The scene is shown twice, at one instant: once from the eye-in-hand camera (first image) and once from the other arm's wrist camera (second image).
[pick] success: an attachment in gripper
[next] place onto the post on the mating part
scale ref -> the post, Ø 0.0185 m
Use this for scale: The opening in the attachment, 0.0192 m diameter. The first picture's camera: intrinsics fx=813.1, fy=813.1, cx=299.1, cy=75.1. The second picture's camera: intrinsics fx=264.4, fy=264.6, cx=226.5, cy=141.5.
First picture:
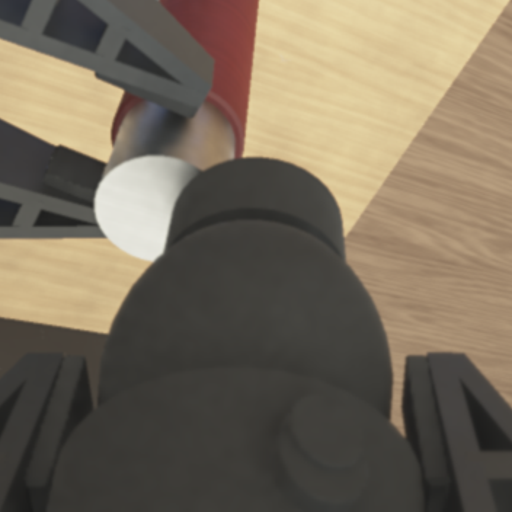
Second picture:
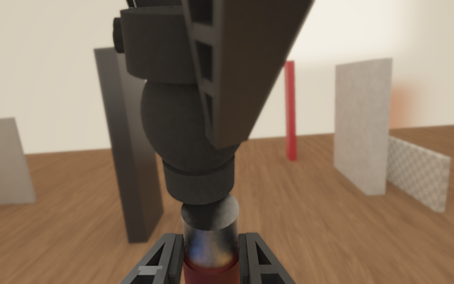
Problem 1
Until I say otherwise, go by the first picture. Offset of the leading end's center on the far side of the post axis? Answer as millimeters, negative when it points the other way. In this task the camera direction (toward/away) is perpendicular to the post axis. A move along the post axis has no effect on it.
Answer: 0.4
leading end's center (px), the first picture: (257, 227)
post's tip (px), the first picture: (161, 211)
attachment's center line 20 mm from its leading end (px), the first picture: (250, 331)
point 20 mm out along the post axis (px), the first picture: (136, 314)
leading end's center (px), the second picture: (200, 181)
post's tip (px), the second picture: (210, 207)
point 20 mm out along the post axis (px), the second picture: (208, 154)
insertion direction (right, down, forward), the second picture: [0.00, 0.87, 0.50]
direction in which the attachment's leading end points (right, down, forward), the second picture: [0.00, 0.86, 0.50]
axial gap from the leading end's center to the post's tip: 0.2 mm
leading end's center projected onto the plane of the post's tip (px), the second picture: (200, 181)
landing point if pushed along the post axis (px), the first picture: (257, 226)
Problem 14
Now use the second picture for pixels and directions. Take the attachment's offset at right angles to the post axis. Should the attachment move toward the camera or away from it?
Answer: toward
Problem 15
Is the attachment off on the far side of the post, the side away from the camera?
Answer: Yes
